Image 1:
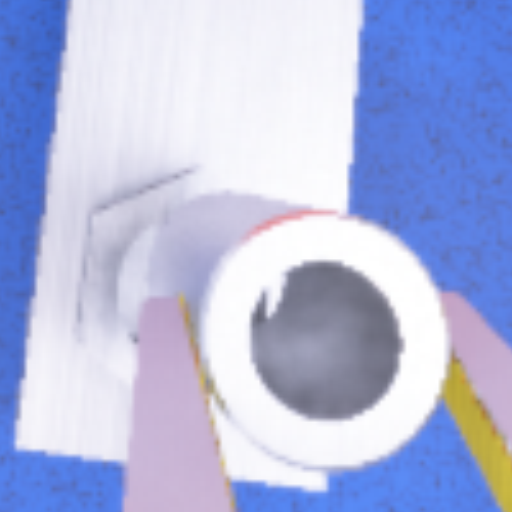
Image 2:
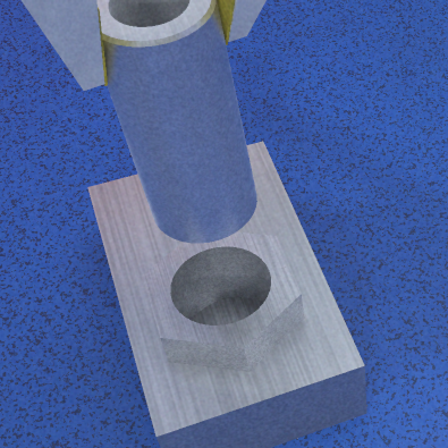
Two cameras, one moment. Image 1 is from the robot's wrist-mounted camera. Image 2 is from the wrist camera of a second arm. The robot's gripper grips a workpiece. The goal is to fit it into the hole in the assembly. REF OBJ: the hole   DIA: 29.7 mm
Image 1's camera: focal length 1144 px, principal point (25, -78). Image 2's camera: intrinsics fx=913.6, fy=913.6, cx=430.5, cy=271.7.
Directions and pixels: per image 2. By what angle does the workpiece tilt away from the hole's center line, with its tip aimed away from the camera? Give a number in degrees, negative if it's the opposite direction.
0.4

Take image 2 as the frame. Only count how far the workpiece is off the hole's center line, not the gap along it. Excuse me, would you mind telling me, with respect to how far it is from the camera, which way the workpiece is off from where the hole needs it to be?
Too far from the camera

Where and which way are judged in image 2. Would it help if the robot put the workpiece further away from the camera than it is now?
No

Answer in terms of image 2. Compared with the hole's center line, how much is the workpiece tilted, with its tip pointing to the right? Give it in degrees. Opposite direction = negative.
1.4

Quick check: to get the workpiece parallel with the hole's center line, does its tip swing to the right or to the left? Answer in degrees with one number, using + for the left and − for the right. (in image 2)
1.4
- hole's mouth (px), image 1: (192, 293)
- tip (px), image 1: (231, 276)
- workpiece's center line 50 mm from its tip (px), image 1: (294, 319)
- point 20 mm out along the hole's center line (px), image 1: (210, 306)
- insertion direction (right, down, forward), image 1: [-0.01, 0.20, 0.98]
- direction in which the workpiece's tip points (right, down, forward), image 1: [0.01, 0.20, 0.98]
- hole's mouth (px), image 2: (221, 284)
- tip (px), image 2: (205, 203)
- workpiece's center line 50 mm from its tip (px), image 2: (165, 60)
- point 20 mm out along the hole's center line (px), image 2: (210, 241)
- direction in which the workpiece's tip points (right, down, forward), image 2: [-0.01, 0.61, 0.79]
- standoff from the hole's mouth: 29 mm
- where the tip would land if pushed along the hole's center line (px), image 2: (220, 268)
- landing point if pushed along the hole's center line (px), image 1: (203, 261)
